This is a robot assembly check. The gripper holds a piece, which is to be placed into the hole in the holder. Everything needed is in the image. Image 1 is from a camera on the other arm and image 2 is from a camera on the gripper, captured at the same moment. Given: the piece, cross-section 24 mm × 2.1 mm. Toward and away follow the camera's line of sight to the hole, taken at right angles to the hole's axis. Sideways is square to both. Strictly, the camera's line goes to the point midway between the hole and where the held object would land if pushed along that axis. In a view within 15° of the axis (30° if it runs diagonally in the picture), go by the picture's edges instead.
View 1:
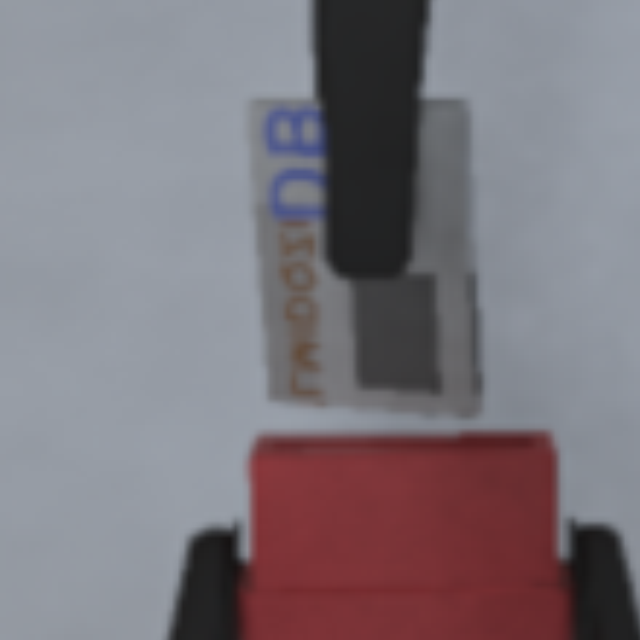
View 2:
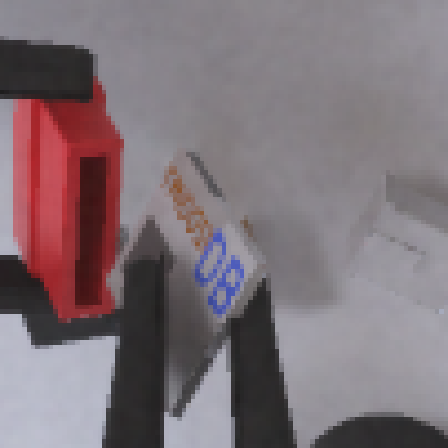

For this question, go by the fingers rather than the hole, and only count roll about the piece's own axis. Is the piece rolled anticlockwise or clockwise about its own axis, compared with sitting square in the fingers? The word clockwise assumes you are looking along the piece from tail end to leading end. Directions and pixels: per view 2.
clockwise
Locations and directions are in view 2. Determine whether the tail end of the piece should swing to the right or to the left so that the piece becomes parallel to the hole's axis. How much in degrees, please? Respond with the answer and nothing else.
1.2° right
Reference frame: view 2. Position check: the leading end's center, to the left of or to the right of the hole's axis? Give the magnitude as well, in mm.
8.6 mm right
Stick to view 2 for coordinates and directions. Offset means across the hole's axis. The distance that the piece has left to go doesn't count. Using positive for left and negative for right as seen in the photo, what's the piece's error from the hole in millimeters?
-8.6 mm
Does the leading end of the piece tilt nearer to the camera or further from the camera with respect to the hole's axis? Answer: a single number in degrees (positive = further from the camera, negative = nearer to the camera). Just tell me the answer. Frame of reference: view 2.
3.2
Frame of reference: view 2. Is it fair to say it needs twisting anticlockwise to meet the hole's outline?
Yes
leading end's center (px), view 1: (373, 407)
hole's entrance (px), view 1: (403, 442)
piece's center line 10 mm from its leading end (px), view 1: (367, 314)
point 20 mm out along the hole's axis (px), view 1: (400, 245)
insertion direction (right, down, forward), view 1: [0.02, 0.97, 0.23]
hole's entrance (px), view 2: (91, 233)
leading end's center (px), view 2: (148, 214)
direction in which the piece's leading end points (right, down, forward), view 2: [-0.28, -0.44, 0.85]
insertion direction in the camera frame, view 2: [-0.32, -0.47, 0.82]
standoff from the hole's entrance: 1.6 mm
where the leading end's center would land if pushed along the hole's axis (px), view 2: (145, 208)
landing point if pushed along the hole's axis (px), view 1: (373, 422)
